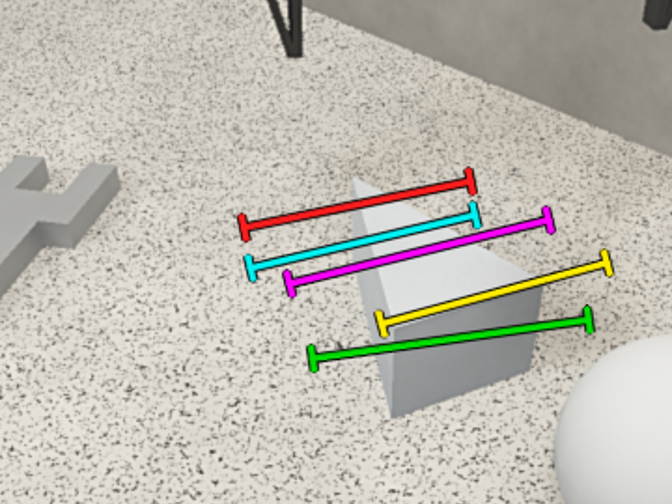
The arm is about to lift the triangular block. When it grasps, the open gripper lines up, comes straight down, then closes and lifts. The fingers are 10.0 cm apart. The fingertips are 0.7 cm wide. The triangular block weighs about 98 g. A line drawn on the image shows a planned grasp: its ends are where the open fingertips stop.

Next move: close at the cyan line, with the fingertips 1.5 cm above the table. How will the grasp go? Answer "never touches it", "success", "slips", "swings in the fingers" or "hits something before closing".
success
